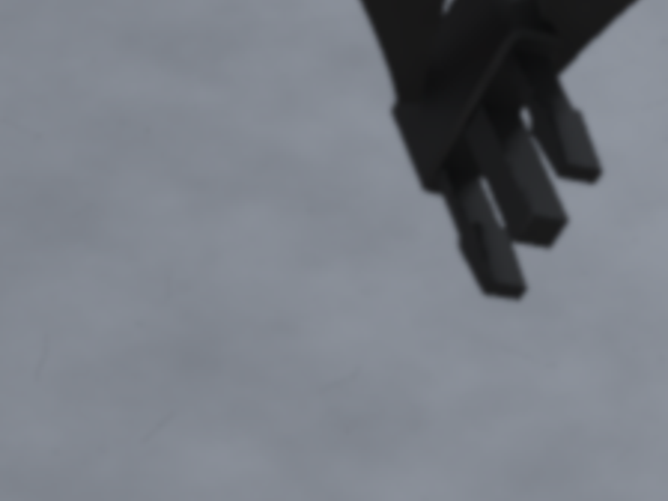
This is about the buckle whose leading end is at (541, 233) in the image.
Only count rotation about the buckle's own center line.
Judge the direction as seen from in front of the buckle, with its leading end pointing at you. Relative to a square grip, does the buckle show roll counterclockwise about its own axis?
No
